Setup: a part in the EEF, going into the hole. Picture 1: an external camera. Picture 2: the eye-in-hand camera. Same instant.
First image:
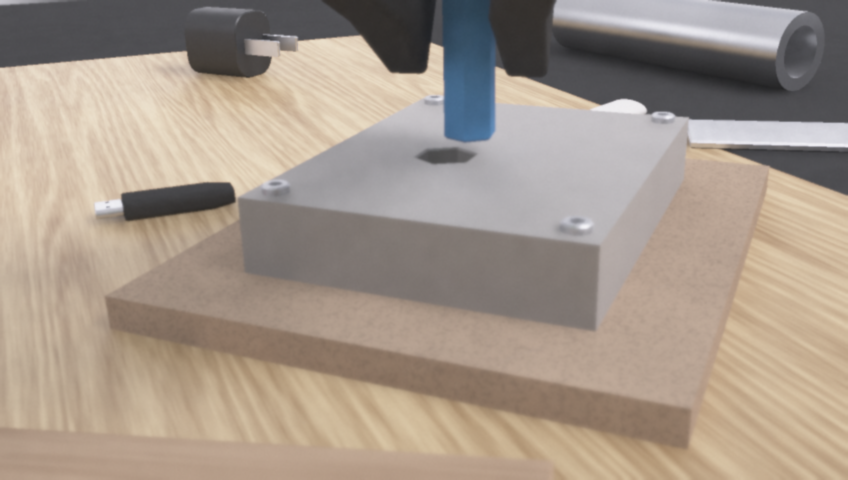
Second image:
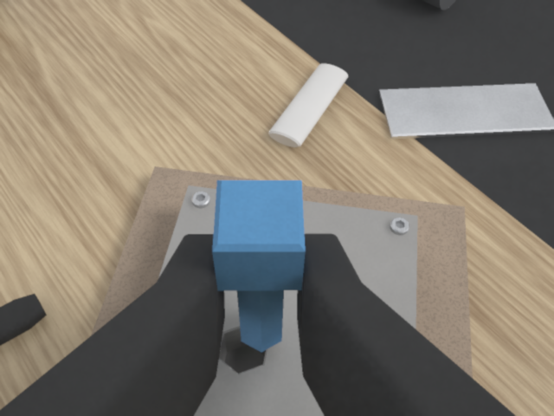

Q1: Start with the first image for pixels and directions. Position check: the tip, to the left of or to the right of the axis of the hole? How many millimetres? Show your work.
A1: Tip at (469, 136), hole at (445, 155)
Gap along the axis ≈ 3.8 mm
Pushed straight in, it lands at (469, 152)
Its miss has a component of 24.0 px right
Scale that way ≈ 4.47 px/mm
Offset = 24.0 / 4.47 = 5.4 mm
Final answer: 5.4 mm right
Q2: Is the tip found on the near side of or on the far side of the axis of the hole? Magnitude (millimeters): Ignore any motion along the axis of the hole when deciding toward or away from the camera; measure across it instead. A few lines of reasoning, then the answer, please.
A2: The first image: tip at (469, 136), hole at (445, 155)
The second image: tip at (261, 331), hole at (243, 348)
Let g be the gap along the axis, d the offset away from the first image's camera, and s the offset to the right in the first image
s ≈ 5.4 mm
In the first image it looks 4.1 mm out along the axis: 0.96 g + 0.28 d = 4.1
In the second image it looks 3.7 mm out along the axis: 0.4 g + 0.91 d + 0.1 s = 3.7
Solving: g = 3.7 mm, d = 1.8 mm
Final answer: 1.8 mm to the far side
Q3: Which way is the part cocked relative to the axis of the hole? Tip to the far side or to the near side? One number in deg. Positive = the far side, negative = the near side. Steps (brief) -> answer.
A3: If it were straight, the part would be seen about 75° from end-on
It's seen about 75° from end-on
Its tail end leans 75 - 75 = 0°
Final answer: 0
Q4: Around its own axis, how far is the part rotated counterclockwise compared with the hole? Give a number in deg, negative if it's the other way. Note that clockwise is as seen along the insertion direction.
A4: +10
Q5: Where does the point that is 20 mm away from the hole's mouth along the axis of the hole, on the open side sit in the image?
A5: (444, 65)
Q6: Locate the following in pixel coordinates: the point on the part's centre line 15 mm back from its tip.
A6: (469, 69)
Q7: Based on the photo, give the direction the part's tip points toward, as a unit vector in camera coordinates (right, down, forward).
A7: [0.02, 0.93, 0.37]
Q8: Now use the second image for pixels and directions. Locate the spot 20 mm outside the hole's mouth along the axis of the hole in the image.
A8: (240, 313)
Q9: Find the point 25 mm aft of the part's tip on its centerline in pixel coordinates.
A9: (260, 283)
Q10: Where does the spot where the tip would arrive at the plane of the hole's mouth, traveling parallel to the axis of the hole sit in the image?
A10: (261, 337)
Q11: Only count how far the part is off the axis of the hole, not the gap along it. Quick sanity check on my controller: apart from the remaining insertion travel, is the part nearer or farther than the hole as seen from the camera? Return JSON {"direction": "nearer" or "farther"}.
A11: {"direction": "farther"}
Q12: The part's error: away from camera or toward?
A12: Away from the camera.
